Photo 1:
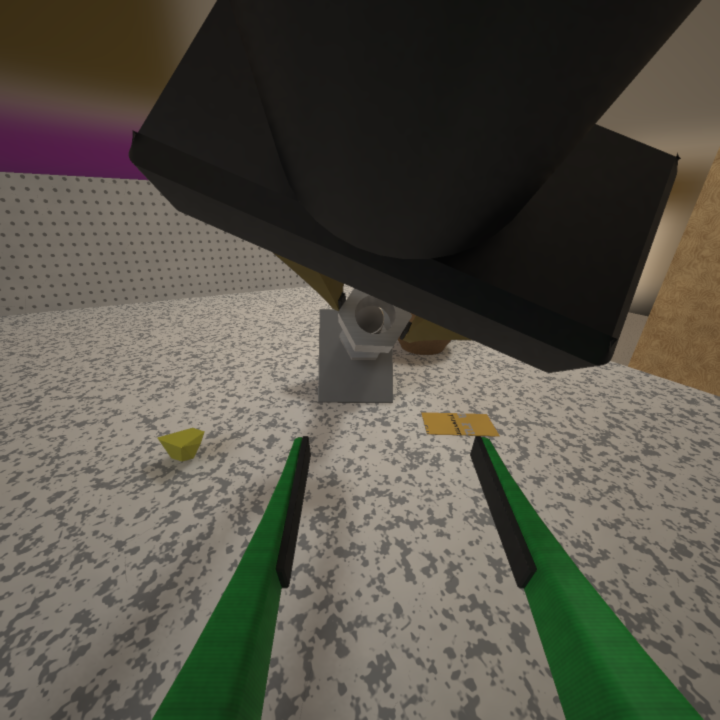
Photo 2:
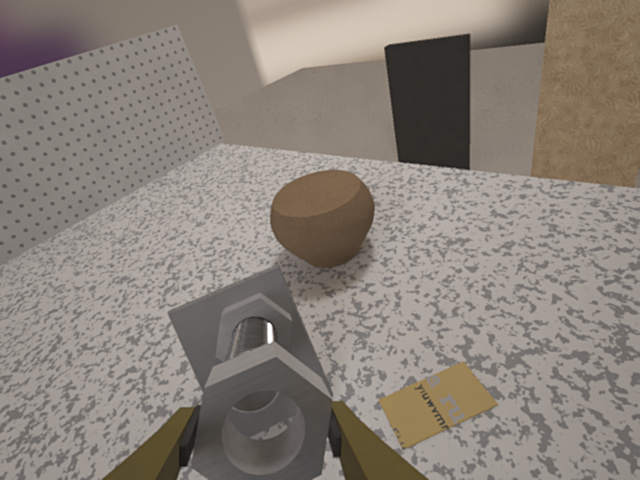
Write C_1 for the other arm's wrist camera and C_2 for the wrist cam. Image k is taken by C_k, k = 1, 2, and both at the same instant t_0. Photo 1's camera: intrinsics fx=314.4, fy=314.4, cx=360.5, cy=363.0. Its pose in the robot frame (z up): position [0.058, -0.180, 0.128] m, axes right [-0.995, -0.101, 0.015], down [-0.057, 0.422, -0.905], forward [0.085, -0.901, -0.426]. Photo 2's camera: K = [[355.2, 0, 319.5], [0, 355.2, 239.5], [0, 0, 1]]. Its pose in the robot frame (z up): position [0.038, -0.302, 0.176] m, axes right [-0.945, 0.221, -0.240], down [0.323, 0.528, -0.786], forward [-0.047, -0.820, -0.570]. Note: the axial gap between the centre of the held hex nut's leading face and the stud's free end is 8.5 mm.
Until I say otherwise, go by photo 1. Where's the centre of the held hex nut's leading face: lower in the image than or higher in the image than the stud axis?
Lower
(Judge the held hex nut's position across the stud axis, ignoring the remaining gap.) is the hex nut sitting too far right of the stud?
yes
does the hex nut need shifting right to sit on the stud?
no
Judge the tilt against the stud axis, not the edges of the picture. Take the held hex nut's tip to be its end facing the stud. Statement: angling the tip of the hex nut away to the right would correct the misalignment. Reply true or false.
true
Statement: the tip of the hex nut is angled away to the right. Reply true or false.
false
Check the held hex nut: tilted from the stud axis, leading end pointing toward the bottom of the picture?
Yes
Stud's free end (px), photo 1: [367, 318]
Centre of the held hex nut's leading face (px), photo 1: [372, 323]
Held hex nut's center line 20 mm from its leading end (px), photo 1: [375, 314]
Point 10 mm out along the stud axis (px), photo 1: [368, 314]
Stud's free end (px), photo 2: [250, 382]
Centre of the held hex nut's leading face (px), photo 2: [263, 404]
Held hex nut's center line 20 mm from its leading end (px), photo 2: [264, 431]
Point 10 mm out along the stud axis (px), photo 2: [249, 394]
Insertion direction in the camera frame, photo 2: [-0.16, 0.00, 0.99]
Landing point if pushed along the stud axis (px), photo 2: [263, 393]
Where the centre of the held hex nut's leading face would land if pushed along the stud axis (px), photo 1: [371, 326]
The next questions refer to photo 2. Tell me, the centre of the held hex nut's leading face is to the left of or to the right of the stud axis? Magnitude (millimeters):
Right, 4.9 mm
